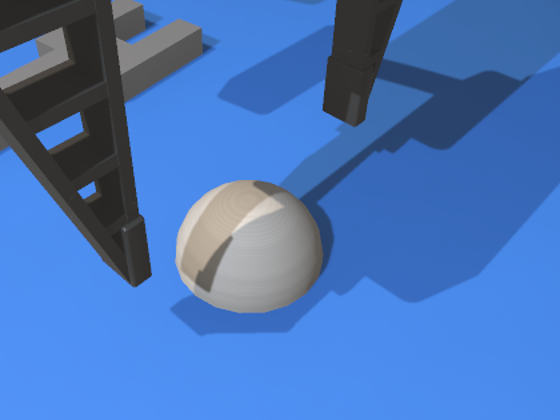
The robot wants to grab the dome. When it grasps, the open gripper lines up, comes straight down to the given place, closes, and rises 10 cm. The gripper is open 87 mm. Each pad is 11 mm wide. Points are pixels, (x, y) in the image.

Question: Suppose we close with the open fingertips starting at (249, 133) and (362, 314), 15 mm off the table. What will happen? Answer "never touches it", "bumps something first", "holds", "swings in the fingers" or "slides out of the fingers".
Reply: slides out of the fingers
